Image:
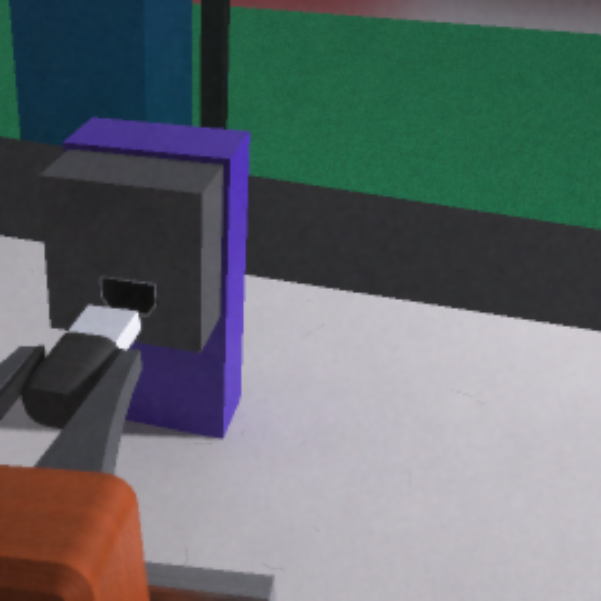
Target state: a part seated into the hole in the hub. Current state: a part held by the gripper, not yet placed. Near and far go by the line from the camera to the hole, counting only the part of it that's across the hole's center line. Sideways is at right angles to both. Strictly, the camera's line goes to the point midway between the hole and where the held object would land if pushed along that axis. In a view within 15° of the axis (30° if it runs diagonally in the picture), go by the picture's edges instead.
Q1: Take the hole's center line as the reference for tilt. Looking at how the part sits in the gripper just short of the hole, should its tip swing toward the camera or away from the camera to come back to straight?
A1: Its tip should swing 10° away from the camera.

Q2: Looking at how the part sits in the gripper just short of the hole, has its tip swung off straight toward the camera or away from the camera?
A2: Its tip has swung 10° toward the camera.

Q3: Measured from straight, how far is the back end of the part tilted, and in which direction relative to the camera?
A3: 10°, away from the camera

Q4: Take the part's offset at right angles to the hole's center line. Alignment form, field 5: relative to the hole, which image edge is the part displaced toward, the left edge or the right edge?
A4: Right edge

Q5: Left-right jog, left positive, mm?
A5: 1 mm

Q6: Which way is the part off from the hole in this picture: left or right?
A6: right

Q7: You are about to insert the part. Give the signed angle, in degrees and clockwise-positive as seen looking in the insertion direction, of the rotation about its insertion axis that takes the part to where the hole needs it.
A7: +6°
